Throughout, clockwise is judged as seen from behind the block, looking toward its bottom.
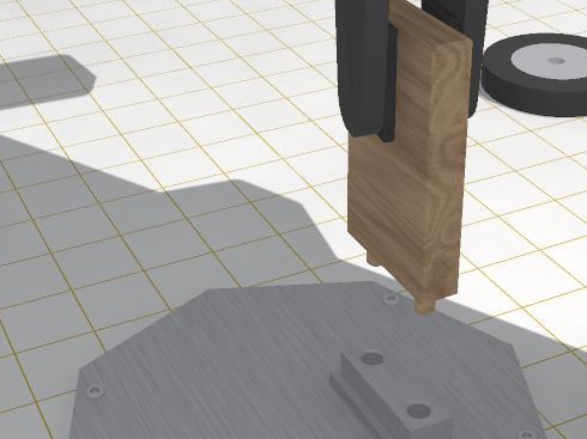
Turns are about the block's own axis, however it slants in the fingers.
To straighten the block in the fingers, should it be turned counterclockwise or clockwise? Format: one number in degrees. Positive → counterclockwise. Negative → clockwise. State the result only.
-8
